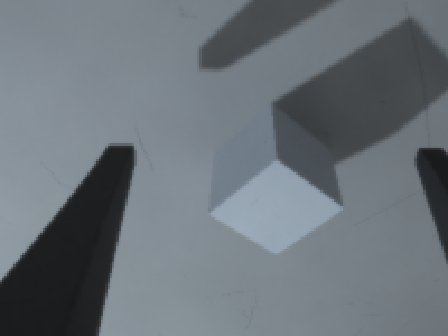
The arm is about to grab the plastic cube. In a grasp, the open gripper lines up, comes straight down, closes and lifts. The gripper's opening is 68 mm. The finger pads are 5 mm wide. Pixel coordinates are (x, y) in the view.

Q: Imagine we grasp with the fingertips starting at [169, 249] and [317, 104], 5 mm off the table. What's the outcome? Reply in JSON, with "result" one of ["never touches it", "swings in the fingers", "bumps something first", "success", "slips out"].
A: {"result": "success"}
